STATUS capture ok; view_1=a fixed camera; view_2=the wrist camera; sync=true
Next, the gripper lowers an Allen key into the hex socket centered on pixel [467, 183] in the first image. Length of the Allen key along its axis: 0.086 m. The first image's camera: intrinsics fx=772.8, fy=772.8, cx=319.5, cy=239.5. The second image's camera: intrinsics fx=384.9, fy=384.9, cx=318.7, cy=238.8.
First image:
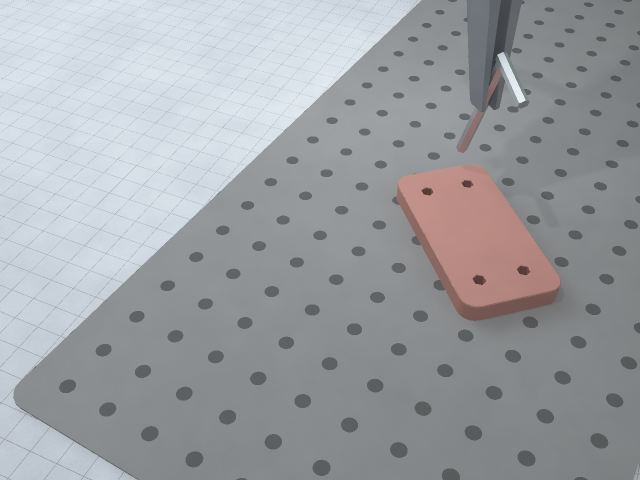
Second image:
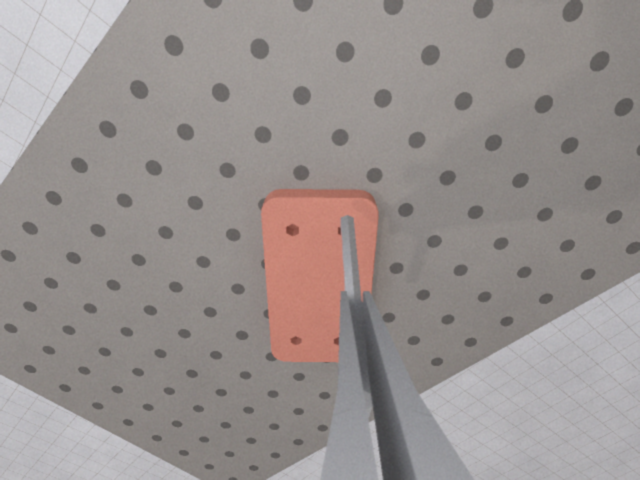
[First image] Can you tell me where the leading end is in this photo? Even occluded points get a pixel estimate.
(461, 148)

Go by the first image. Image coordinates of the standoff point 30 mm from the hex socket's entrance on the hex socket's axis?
(474, 145)

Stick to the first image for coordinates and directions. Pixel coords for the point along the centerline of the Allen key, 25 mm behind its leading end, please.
(472, 125)

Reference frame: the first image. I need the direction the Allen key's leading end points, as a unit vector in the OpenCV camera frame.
[-0.11, 0.46, 0.88]

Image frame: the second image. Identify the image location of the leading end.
(346, 219)

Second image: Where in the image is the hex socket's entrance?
(344, 231)

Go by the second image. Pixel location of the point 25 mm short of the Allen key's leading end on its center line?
(350, 262)

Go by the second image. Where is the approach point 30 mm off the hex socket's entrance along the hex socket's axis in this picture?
(347, 262)

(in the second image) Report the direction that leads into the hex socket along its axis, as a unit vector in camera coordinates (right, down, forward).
[0.01, -0.49, 0.87]

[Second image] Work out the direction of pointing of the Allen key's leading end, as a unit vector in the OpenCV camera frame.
[-0.01, -0.75, 0.66]

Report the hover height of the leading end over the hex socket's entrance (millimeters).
16.3

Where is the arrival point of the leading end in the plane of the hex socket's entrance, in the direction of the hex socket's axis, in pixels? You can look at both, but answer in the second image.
(345, 204)

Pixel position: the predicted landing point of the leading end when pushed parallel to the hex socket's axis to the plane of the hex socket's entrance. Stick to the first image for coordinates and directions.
(458, 169)

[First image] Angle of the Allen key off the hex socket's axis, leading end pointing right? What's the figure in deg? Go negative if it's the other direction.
-10

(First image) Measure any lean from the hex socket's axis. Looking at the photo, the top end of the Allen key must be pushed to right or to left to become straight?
left

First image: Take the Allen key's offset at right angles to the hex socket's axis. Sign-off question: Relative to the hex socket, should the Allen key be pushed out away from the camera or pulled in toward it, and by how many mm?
In toward the camera, 12.9 mm

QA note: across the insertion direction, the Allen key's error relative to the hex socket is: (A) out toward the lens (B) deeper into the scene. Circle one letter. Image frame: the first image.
B

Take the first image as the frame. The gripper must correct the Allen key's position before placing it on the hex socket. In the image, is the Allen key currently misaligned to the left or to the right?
To the left

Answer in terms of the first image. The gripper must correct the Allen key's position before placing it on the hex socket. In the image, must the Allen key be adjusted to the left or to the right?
To the right

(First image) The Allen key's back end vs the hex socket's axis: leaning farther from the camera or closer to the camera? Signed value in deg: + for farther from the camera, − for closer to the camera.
-16
